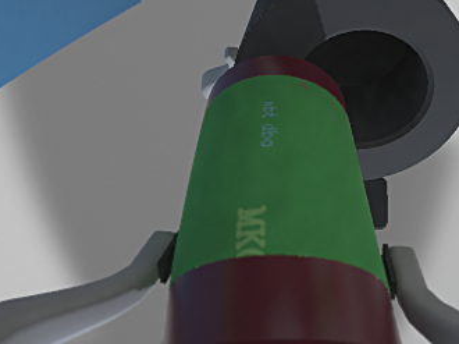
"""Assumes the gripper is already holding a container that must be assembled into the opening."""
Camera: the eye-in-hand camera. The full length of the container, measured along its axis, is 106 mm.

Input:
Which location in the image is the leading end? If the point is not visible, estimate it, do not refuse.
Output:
(276, 112)
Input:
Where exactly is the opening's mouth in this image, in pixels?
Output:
(362, 94)
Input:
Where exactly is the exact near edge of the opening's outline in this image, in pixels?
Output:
(365, 32)
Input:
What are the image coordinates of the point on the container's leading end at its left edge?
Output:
(214, 113)
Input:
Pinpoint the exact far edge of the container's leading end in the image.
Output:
(280, 158)
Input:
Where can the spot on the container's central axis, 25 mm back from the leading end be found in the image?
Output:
(276, 161)
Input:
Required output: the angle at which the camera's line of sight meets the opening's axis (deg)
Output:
34
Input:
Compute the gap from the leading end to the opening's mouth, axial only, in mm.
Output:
11.7
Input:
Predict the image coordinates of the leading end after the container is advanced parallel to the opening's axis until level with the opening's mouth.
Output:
(279, 93)
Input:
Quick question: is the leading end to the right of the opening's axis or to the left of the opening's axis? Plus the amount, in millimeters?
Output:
30.7 mm left
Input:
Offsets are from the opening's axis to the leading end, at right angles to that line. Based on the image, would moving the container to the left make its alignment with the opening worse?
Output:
Yes
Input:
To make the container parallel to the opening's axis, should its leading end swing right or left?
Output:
Right
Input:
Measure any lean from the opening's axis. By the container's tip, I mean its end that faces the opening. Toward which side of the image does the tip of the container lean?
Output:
Left
